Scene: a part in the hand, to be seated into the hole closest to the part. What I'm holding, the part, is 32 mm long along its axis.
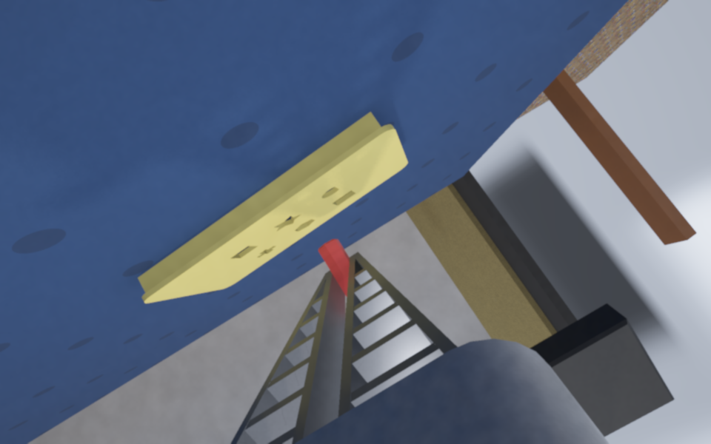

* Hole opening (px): [304, 225]
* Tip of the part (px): [327, 243]
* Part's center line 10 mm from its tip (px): [339, 262]
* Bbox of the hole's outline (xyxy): [294, 219, 314, 231]
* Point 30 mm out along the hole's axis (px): [340, 282]
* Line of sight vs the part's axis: 81°
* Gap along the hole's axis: 12.7 mm
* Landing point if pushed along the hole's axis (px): [312, 220]
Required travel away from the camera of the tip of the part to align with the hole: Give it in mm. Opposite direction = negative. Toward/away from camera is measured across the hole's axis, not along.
1.0
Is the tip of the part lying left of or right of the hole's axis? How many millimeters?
4.2 mm right
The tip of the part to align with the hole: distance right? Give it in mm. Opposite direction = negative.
-4.2
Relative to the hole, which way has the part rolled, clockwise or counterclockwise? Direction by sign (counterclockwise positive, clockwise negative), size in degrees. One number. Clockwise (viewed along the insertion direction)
1
